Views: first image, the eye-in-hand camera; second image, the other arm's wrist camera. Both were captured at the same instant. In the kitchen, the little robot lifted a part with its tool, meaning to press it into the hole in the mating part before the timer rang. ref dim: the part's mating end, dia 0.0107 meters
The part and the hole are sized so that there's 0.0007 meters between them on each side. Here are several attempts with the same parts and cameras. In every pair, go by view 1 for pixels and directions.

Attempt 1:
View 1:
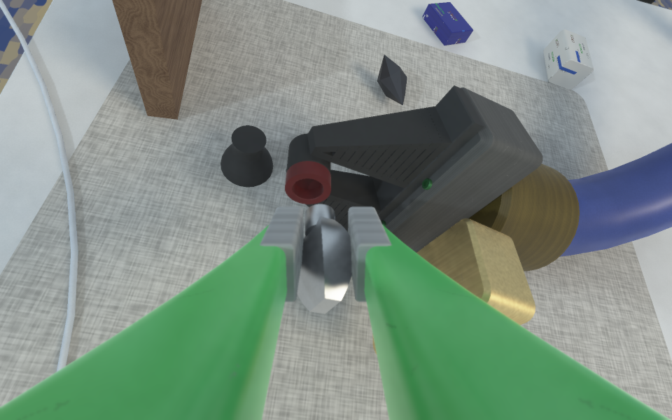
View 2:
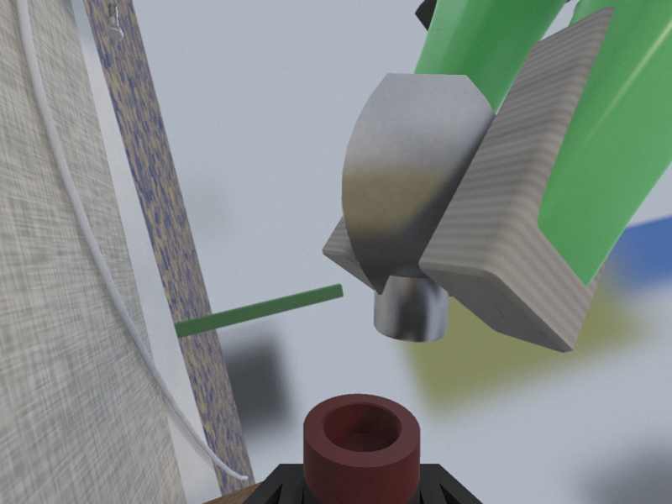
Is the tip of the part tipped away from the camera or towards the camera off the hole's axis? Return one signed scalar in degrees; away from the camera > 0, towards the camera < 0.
0
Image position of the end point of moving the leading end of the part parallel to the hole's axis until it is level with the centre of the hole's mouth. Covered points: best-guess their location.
x=320, y=180

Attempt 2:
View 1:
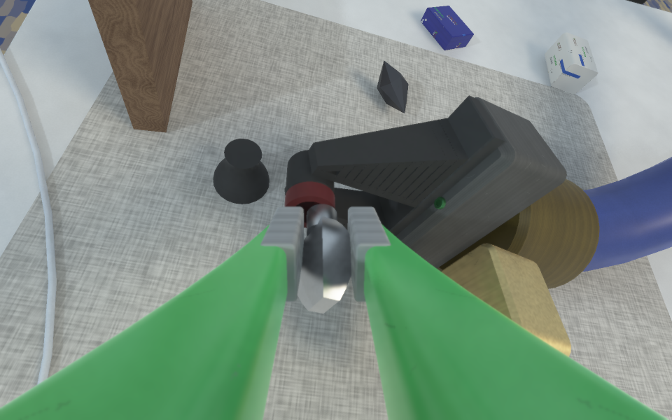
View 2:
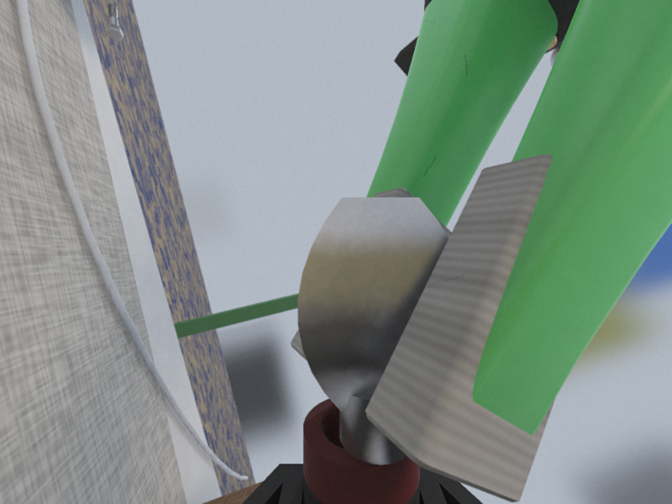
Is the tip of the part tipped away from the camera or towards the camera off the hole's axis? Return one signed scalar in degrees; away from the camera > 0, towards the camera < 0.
0
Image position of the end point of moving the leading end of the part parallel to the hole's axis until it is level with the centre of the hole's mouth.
x=321, y=212

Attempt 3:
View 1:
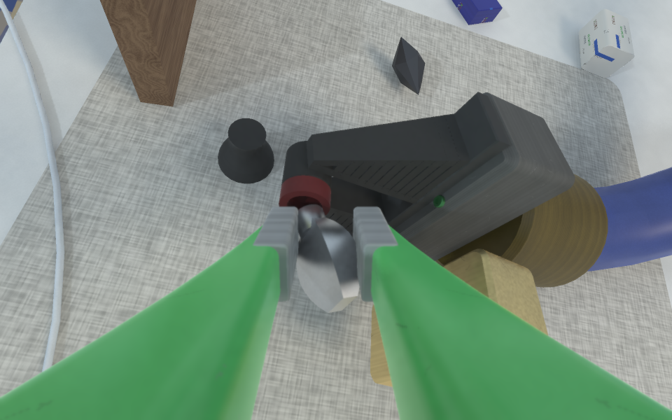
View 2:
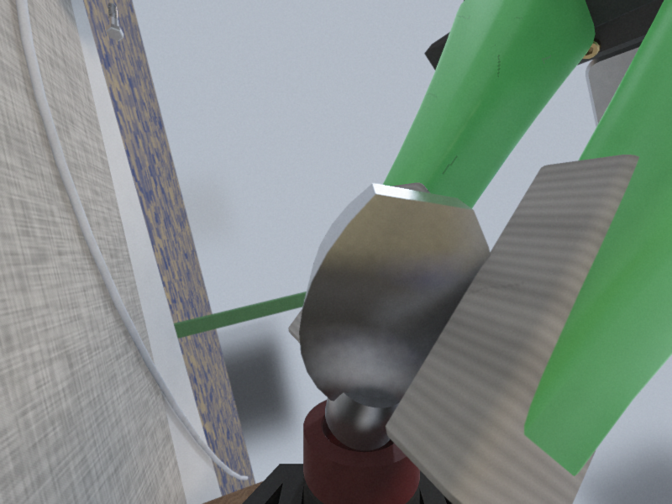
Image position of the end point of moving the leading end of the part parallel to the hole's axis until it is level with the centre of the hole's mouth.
x=308, y=208

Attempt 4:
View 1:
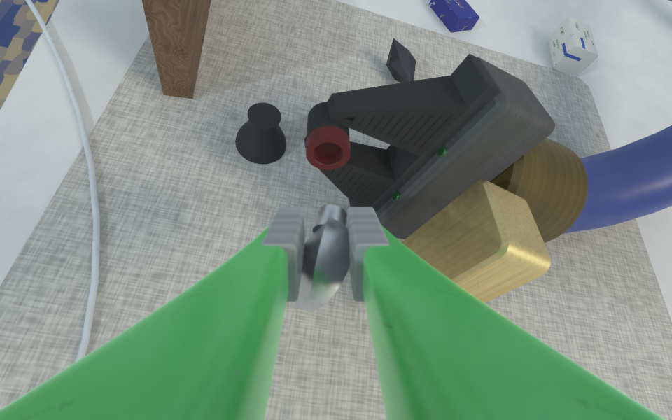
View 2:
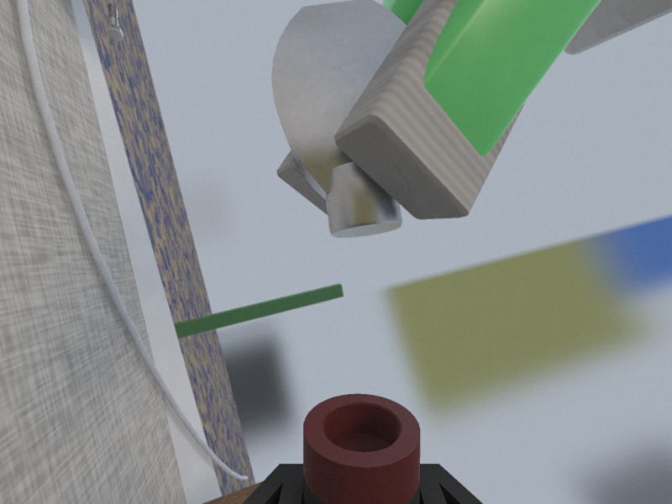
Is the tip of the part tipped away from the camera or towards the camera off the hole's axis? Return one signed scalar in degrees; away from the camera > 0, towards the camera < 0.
-2
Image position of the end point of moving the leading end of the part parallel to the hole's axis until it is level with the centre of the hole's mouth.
x=331, y=154

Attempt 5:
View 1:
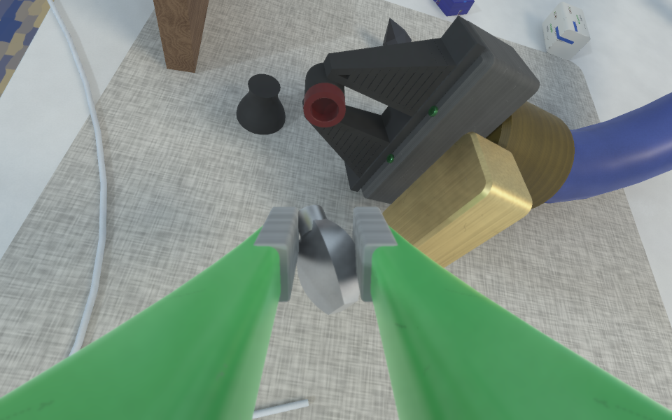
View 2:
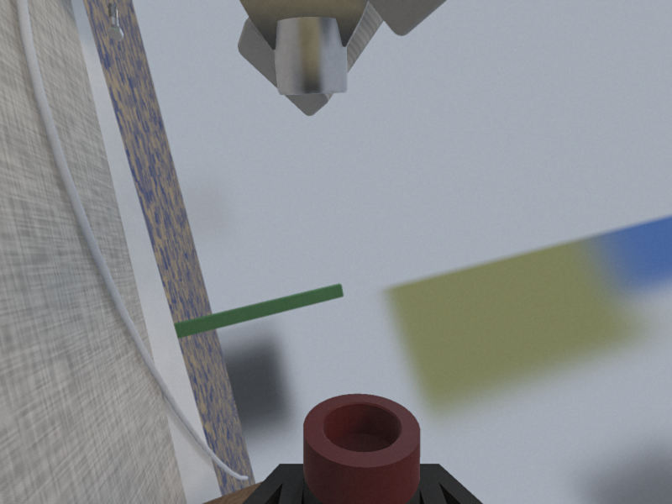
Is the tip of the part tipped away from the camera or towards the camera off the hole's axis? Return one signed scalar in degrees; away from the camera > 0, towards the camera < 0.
-12
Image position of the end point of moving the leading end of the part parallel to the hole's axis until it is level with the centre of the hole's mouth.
x=312, y=120
